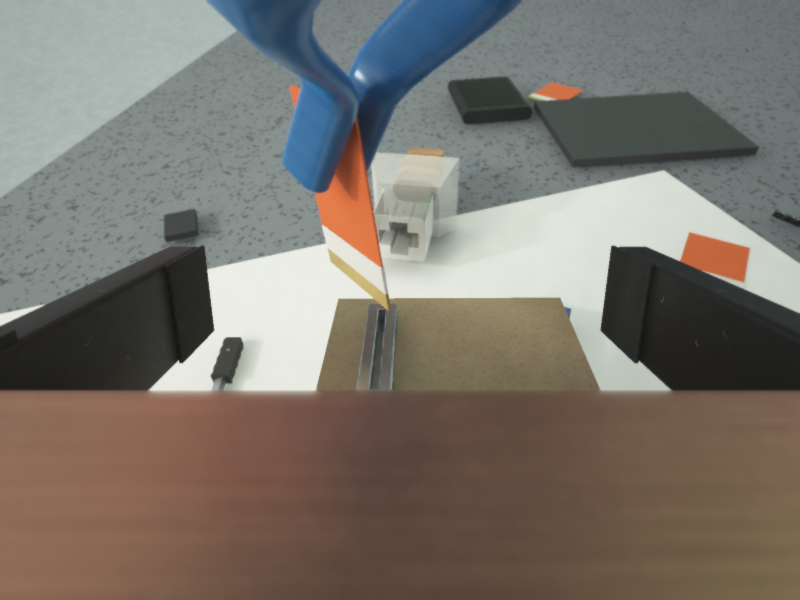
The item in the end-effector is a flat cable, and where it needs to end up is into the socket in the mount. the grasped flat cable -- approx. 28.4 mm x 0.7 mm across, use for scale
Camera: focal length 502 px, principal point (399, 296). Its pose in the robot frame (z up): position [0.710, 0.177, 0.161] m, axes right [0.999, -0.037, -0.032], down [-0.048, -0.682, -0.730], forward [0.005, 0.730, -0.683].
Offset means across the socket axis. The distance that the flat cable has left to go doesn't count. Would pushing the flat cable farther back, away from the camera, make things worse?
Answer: Yes
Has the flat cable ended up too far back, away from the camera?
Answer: Yes
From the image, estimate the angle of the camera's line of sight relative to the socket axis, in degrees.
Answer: 52 degrees
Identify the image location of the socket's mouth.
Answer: (378, 344)
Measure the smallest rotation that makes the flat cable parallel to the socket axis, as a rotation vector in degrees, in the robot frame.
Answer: [0, 6, -1]
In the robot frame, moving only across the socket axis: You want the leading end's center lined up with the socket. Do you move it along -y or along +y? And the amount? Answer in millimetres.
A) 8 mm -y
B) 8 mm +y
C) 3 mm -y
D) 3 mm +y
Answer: C
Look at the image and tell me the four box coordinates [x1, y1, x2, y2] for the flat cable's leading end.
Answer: [331, 261, 390, 310]
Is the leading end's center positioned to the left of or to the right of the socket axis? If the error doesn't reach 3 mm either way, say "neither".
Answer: Left
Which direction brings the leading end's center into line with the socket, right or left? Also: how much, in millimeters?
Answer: Right, 4 mm
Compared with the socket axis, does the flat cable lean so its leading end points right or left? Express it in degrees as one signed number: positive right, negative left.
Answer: 6
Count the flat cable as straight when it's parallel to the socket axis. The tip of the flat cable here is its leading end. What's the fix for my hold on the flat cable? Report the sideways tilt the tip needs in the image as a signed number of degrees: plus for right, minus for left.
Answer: -6°
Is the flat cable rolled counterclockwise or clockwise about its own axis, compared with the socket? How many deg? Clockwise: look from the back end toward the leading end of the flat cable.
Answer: Counterclockwise, 33 degrees
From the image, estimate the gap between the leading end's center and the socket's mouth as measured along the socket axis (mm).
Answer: 15 mm
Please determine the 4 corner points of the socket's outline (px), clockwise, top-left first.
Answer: (378, 309), (385, 309), (378, 388), (369, 388)
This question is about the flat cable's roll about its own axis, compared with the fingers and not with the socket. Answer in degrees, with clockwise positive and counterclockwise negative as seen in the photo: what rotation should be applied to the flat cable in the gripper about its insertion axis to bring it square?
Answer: -21°
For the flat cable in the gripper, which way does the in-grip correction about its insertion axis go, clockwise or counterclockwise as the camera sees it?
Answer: counterclockwise
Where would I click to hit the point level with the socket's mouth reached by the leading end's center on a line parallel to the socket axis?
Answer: (362, 336)
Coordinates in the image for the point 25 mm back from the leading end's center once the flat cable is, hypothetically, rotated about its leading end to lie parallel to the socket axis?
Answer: (349, 174)
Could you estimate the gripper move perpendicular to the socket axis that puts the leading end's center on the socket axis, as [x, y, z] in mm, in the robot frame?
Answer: [3.8, -3.3, 0.5]
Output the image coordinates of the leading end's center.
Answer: (358, 283)
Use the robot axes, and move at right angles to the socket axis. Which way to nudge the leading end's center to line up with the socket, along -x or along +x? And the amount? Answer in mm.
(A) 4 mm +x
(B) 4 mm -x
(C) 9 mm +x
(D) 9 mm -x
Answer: A
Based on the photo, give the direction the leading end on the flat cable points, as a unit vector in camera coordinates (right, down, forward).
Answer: [0.13, 0.83, 0.54]
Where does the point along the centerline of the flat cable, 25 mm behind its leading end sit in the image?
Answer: (335, 175)
